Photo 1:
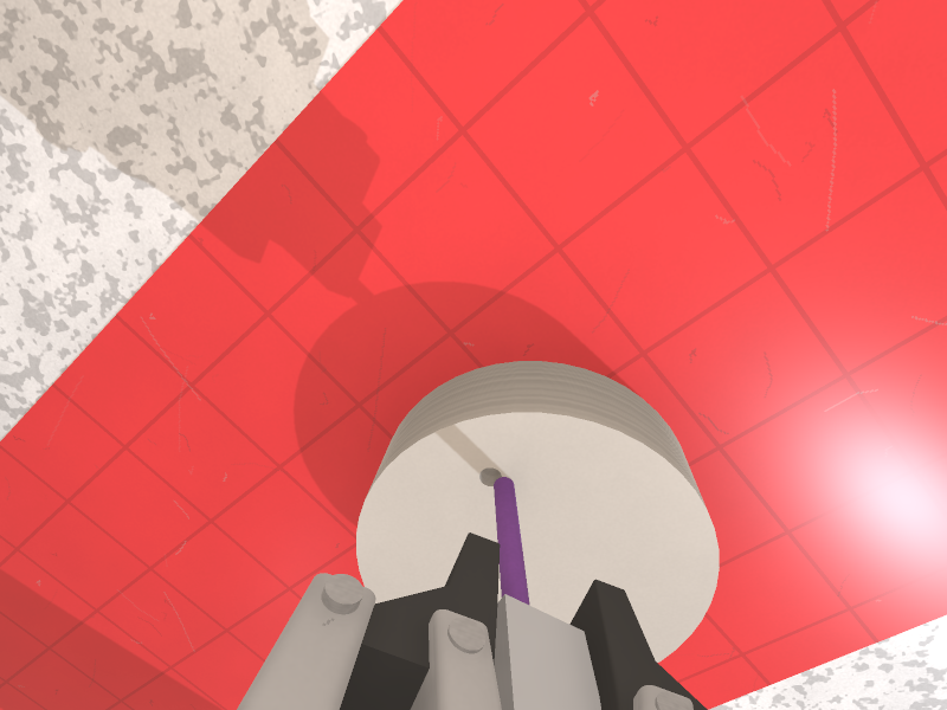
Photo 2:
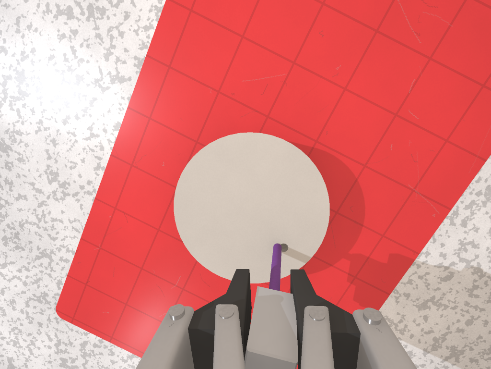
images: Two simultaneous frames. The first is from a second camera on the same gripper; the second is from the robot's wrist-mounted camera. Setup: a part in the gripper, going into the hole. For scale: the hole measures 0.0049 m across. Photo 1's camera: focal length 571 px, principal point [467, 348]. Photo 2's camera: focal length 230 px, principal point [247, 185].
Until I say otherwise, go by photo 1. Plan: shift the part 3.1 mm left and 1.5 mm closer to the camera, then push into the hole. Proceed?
No. Tilt the part's rear end 6.2 degrees left and 3.5 degrees farther from the camera, pivoting on its tip. Then make that move, and push it straight in.

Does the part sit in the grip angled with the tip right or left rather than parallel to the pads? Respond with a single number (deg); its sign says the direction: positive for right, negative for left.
-5.0

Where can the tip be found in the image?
[503, 485]

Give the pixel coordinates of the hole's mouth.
[490, 477]

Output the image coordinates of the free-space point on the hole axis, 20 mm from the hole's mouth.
[482, 541]

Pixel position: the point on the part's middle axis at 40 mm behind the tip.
[519, 636]

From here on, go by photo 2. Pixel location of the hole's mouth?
[283, 247]

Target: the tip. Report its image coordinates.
[277, 247]

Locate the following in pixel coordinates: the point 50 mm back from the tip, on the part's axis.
[271, 325]

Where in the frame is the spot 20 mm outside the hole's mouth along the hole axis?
[286, 267]

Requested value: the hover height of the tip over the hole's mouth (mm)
0.4 mm

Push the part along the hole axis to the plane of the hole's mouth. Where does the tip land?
[277, 246]

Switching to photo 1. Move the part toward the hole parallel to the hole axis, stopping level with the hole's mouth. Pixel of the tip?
[504, 484]

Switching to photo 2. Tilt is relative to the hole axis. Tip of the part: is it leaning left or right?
Right.
